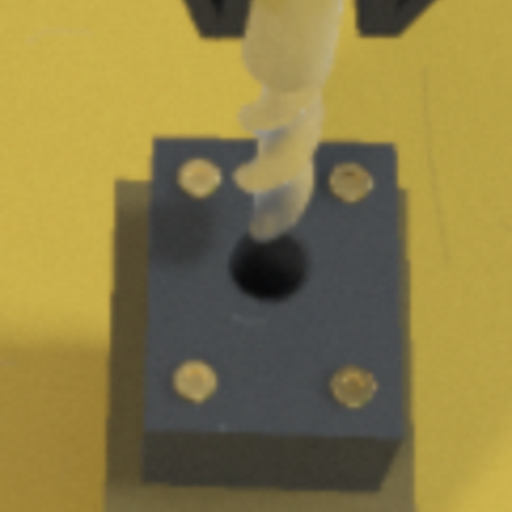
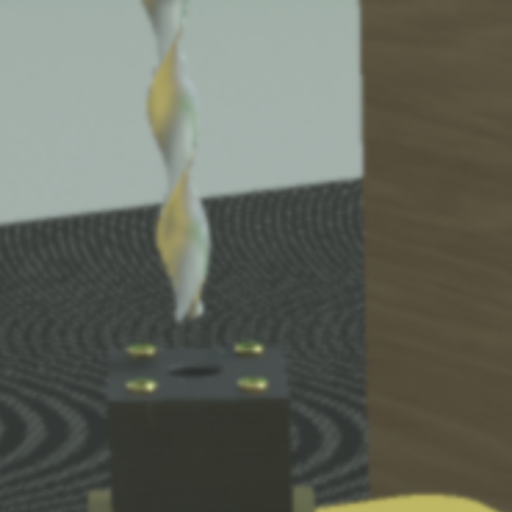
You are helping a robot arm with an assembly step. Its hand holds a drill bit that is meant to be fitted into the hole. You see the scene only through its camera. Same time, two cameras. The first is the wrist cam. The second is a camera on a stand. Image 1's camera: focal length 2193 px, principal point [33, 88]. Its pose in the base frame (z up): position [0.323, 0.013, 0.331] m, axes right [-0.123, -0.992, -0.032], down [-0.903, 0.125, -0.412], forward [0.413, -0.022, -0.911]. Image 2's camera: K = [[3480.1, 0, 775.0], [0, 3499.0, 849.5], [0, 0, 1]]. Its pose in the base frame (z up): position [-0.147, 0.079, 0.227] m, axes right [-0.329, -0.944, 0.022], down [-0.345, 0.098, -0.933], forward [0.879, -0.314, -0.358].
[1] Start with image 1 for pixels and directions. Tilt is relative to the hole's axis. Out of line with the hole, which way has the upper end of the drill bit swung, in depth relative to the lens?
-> Toward the lens

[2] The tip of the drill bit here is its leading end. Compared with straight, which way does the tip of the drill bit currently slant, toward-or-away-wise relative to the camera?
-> Away from the camera

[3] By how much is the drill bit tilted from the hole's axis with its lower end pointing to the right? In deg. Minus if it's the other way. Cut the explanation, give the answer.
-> 1.1

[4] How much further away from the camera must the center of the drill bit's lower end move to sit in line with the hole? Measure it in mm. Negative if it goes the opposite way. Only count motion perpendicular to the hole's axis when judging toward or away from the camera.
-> -3

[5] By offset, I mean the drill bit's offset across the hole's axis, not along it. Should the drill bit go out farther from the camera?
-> No

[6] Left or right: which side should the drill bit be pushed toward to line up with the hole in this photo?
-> right
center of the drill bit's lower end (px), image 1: [270, 208]
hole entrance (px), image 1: [267, 262]
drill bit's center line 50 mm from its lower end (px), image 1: [286, 58]
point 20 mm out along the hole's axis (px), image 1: [280, 199]
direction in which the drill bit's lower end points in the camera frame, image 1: [0.07, 0.32, 0.94]
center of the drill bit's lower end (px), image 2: [188, 313]
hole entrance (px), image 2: [192, 369]
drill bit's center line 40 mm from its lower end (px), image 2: [169, 65]
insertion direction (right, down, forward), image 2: [-0.02, 0.93, 0.36]
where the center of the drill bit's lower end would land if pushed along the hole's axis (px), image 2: [190, 364]
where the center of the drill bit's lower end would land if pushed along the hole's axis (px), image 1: [265, 235]

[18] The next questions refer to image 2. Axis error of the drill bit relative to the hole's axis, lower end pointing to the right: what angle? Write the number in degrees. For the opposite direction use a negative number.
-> 2.1

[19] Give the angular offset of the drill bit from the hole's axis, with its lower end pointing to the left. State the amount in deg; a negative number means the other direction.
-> -2.1
